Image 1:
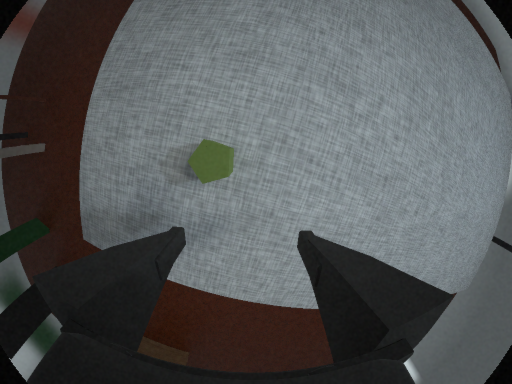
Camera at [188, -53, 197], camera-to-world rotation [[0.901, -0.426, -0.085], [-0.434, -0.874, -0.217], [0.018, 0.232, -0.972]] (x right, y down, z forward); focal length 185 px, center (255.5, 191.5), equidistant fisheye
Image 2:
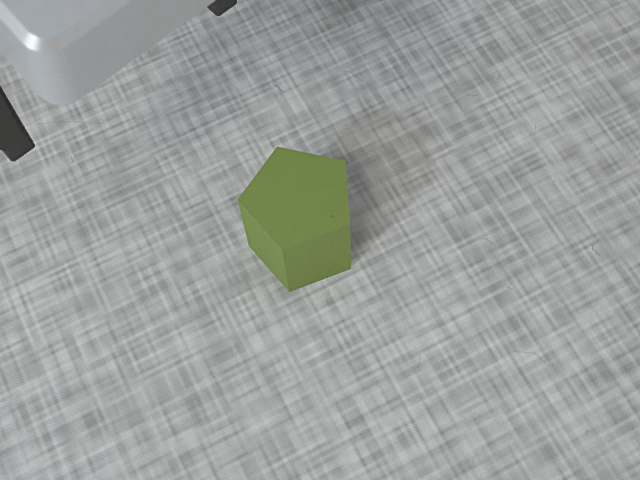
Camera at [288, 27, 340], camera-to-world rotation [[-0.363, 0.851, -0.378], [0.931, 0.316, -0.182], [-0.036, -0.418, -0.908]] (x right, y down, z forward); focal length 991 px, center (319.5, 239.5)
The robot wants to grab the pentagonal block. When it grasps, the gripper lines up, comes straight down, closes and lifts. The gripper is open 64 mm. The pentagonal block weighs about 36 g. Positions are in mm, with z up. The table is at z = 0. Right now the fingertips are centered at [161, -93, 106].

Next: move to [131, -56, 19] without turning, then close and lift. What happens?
It's held firmly, and lifts cleanly.

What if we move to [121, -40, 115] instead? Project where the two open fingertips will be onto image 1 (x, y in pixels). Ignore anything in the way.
[92, 187] and [181, 189]

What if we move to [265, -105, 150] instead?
[418, 195] and [474, 196]

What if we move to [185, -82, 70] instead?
[221, 187] and [310, 189]

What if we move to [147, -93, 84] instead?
[180, 228] and [272, 232]

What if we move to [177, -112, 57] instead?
[232, 220] and [309, 221]

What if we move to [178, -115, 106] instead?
[229, 255] and [334, 253]

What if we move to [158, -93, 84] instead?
[192, 223] and [286, 226]

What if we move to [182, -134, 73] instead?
[250, 248] and [328, 247]
